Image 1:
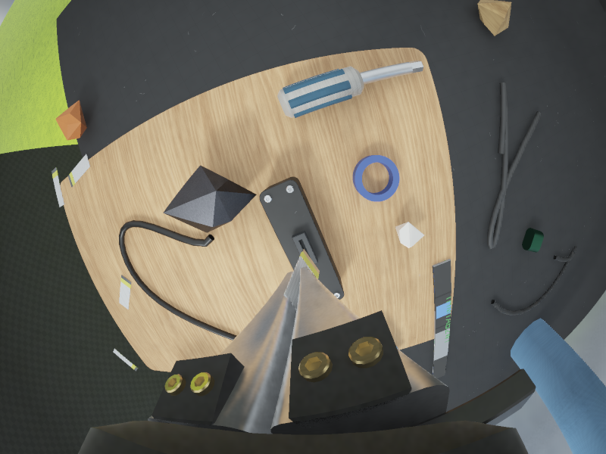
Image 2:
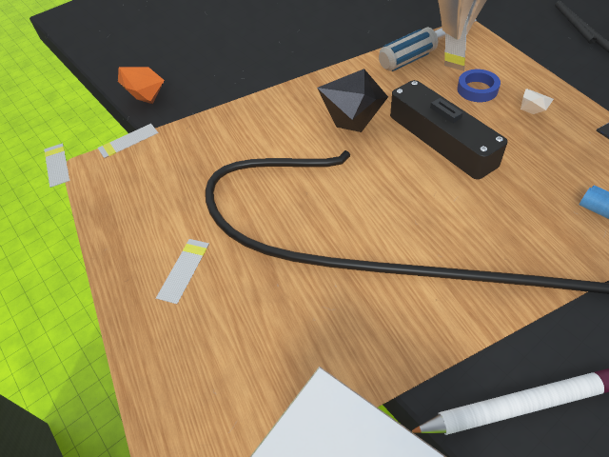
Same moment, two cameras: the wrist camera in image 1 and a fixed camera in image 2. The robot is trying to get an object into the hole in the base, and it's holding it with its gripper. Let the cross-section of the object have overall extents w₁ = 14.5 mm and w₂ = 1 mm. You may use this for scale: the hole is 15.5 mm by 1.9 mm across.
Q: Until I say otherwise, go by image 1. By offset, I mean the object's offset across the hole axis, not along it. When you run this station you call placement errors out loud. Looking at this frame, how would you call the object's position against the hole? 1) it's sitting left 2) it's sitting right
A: 2
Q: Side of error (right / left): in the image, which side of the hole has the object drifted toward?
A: Right
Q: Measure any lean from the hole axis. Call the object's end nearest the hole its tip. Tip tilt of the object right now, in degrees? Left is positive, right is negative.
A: -6°
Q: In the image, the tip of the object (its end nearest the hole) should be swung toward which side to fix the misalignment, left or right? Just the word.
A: left
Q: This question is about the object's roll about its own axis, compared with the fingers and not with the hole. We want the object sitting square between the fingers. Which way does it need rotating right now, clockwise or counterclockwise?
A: It needs rotating clockwise, by 12°.
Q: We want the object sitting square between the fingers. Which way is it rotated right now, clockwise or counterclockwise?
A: Right now it's rotated counterclockwise, by 12°.
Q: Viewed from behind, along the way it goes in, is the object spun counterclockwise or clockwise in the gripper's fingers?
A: counterclockwise
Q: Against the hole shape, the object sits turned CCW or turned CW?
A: CCW
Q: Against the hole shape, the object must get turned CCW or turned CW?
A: CW
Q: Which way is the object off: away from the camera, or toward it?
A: toward
